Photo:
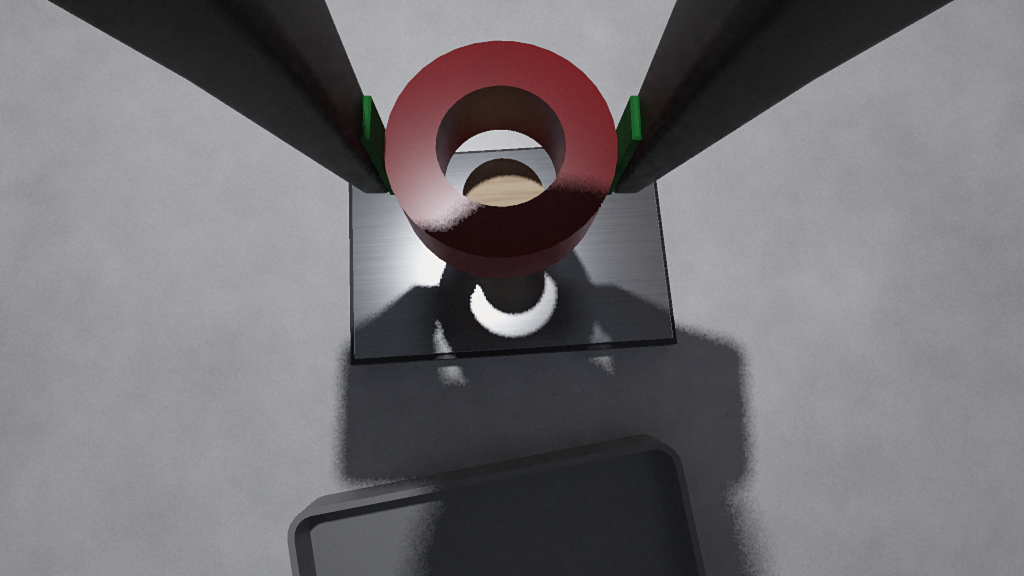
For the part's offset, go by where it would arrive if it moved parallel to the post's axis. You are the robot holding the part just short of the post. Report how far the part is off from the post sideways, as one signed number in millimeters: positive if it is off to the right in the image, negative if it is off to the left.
-1 mm
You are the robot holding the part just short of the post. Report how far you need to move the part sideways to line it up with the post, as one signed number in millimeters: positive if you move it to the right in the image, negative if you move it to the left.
+1 mm
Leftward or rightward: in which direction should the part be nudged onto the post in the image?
Rightward
